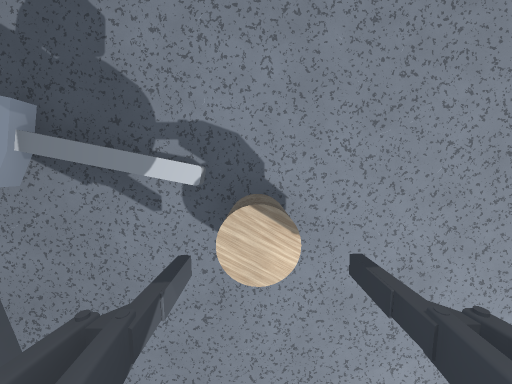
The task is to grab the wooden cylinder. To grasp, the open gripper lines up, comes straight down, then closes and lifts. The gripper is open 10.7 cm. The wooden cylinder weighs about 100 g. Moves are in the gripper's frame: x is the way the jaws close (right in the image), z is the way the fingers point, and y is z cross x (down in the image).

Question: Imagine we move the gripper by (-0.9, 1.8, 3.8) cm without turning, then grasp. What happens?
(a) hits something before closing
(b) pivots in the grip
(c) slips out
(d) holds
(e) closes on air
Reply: c

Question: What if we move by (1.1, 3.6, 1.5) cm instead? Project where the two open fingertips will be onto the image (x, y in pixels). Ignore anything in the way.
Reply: (213, 300) and (351, 298)

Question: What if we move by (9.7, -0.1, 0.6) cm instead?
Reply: (331, 258) and (481, 257)

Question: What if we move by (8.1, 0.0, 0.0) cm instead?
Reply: (311, 264) and (468, 262)

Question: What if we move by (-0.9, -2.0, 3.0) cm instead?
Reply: (191, 225) and (322, 223)

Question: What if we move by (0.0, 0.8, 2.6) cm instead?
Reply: (202, 259) and (333, 257)

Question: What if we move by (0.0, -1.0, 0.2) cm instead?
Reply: (191, 250) and (348, 249)

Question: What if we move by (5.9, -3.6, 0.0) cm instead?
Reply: (279, 212) and (440, 211)

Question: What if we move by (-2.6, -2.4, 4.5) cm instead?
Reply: (177, 216) and (297, 215)
